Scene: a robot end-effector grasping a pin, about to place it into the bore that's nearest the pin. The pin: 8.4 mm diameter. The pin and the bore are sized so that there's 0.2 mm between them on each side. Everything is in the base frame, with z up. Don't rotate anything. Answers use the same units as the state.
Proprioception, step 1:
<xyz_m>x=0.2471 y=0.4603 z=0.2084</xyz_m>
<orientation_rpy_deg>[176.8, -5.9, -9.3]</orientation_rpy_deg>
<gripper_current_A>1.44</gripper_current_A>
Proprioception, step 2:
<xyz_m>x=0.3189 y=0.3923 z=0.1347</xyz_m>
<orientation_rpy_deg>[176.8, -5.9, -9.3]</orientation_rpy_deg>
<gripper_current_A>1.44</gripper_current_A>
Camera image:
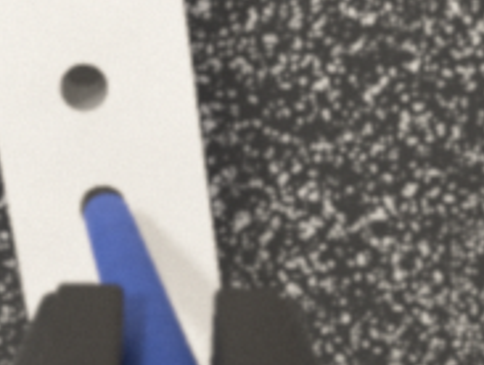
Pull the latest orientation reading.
[176.8, -5.9, -9.3]
